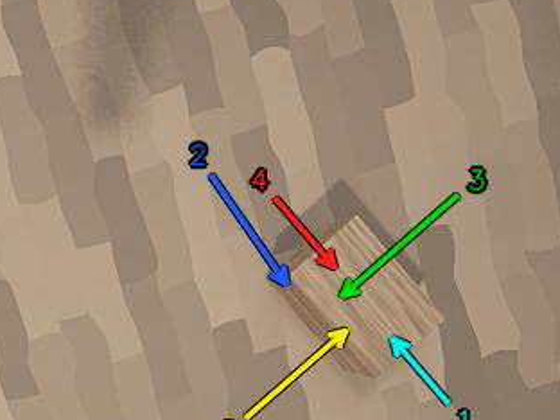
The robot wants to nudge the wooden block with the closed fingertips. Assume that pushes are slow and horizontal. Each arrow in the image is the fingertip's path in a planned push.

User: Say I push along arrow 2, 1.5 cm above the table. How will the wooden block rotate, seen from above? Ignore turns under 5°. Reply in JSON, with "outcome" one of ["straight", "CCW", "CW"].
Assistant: {"outcome": "CCW"}
